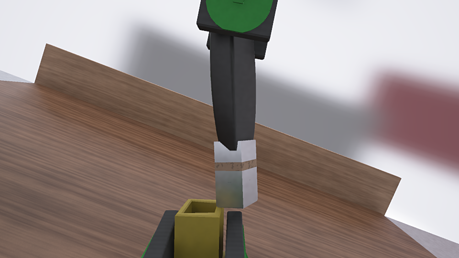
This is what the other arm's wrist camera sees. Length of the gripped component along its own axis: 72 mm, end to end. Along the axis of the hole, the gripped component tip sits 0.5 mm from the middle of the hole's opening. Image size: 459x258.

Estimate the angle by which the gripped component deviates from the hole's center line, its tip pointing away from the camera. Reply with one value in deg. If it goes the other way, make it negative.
-1
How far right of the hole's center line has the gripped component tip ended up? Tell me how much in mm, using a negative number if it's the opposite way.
12.2
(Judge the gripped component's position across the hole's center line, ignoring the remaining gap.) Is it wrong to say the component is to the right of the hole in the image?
No
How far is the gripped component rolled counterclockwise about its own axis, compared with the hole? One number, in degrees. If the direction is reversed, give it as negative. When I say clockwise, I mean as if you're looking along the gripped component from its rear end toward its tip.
-26
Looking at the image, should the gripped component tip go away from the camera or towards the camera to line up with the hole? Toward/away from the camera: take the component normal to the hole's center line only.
Towards
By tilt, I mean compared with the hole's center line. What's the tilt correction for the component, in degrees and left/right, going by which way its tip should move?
3° left
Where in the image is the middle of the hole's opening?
(201, 206)
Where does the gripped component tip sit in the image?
(238, 203)
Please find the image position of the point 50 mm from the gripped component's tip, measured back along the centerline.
(233, 54)
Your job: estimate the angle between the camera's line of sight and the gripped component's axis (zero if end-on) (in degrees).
76°
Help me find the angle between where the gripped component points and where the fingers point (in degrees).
14°
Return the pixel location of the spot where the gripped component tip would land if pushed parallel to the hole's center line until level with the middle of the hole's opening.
(238, 204)
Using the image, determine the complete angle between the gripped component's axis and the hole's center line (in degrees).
3°
